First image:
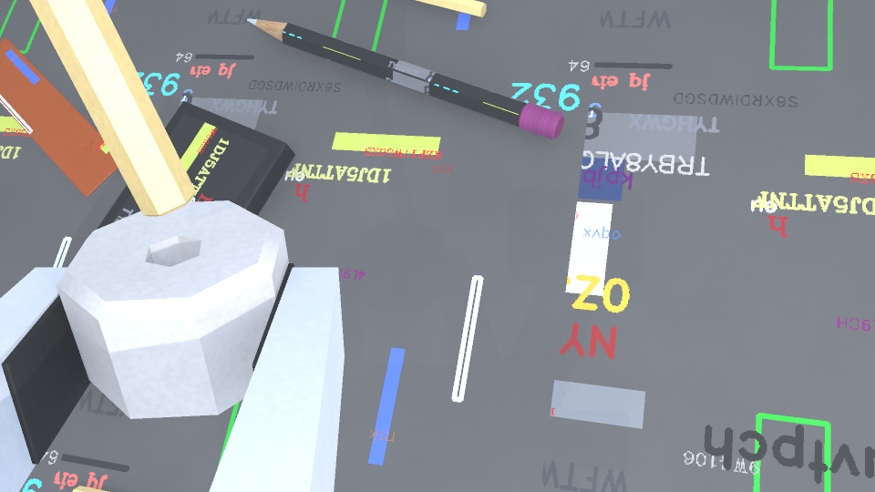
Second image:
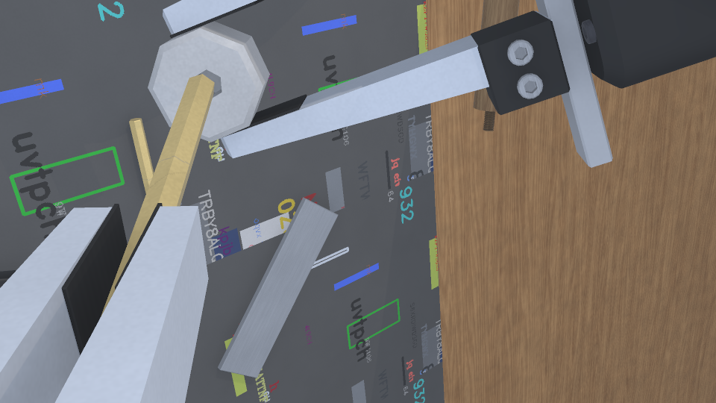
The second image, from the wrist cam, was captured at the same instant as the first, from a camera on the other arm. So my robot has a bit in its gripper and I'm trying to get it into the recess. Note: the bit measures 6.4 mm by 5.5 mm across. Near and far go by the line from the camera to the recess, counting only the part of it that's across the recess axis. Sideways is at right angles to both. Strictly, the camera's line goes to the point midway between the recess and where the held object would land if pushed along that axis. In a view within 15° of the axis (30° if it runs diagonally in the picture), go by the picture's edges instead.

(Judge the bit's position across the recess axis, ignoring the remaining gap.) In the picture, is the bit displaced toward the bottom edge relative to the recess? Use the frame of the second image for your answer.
No
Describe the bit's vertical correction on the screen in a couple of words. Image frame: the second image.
Move it down
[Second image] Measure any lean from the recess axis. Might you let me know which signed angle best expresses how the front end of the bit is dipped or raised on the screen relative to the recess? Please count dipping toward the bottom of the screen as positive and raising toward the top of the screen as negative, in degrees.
-18°
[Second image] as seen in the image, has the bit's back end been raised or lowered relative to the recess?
it's been lowered.
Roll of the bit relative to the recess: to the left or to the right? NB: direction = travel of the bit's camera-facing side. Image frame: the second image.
right
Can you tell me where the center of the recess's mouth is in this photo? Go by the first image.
[173, 250]
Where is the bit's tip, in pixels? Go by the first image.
[171, 206]
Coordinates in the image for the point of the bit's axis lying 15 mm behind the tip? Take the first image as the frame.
[108, 83]
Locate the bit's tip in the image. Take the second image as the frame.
[201, 85]
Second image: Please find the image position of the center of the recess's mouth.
[207, 84]
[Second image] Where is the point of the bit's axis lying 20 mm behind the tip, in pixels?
[184, 136]
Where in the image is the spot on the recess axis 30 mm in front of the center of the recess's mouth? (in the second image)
[177, 118]
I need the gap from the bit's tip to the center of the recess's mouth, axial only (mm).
6.3
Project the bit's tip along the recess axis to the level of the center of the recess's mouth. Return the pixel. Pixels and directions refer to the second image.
[207, 79]
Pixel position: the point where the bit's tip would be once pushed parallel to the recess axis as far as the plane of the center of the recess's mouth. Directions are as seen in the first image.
[182, 252]
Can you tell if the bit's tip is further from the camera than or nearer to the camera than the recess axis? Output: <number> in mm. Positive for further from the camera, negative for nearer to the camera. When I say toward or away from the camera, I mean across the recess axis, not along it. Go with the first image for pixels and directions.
-0.8
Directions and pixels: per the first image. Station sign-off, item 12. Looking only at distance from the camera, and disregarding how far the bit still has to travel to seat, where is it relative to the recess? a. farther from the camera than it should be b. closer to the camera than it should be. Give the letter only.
b
